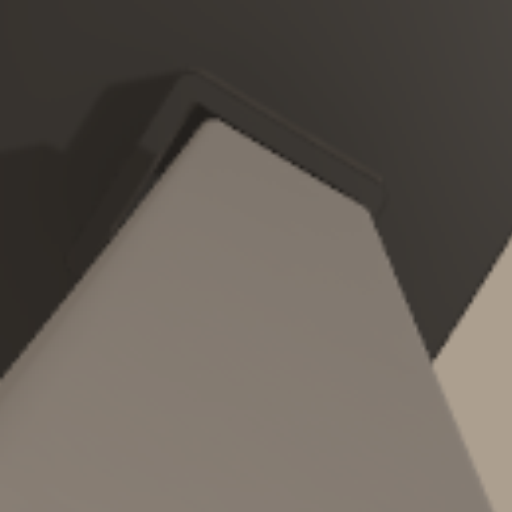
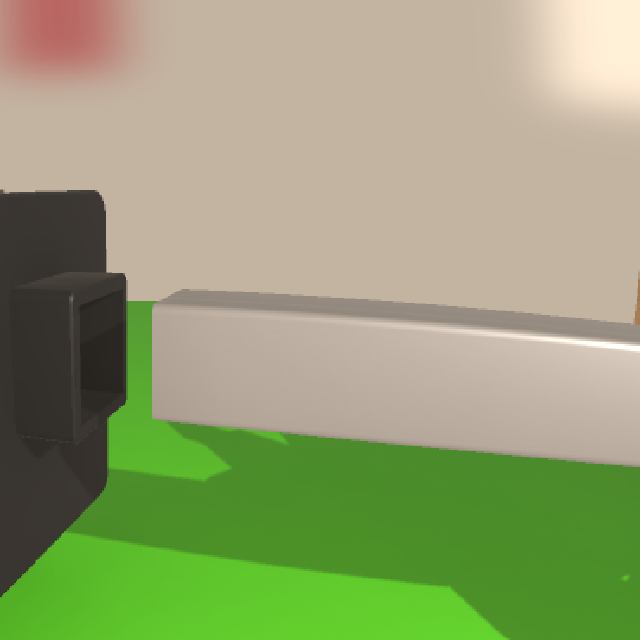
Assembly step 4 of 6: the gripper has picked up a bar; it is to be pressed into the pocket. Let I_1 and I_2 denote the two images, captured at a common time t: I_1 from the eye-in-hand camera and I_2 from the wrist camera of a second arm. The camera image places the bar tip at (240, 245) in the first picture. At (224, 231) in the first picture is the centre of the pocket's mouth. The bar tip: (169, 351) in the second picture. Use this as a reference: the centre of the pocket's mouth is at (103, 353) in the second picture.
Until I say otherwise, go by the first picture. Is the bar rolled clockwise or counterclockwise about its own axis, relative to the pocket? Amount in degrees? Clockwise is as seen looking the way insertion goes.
0 degrees
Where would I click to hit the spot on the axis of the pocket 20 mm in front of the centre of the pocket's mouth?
(215, 257)
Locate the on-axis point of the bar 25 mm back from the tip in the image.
(232, 287)
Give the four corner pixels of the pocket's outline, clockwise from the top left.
(192, 99), (358, 199), (256, 359), (91, 259)
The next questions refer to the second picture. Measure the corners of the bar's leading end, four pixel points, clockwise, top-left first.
(152, 304), (184, 287), (183, 390), (152, 422)
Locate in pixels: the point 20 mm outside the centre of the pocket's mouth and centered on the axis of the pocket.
(208, 362)
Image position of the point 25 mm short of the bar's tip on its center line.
(310, 362)
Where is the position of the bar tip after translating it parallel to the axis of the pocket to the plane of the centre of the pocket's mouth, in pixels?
(100, 345)
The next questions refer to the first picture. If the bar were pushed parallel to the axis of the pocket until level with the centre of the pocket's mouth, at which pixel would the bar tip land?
(245, 229)
